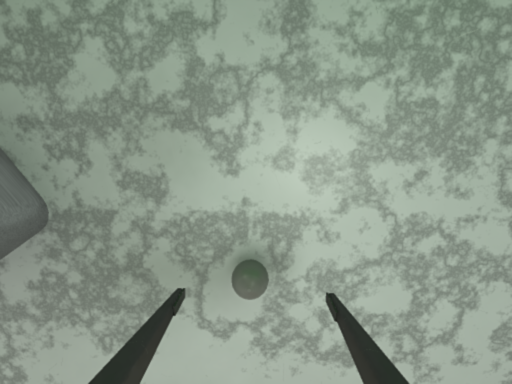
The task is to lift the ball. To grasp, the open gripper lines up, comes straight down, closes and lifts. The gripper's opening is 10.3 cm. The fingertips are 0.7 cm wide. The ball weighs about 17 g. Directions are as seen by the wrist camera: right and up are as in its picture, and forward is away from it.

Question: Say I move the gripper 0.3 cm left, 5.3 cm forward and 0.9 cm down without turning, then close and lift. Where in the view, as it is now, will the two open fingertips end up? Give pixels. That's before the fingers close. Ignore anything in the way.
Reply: [200, 275] and [304, 278]

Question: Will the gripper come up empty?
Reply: No.

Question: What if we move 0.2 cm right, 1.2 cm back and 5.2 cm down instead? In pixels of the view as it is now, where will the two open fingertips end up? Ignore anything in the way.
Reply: [183, 375] and [334, 381]

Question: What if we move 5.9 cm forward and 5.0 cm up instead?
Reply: [204, 215] and [306, 218]

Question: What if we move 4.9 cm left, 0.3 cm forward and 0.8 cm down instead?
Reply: [121, 301] and [258, 306]

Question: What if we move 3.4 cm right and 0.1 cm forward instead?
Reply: [231, 291] and [370, 296]

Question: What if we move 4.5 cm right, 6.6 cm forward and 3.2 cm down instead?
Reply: [249, 293] and [348, 296]

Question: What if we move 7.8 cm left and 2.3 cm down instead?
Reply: [80, 323] and [219, 328]

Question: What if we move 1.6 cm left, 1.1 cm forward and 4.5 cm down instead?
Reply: [170, 342] and [300, 346]
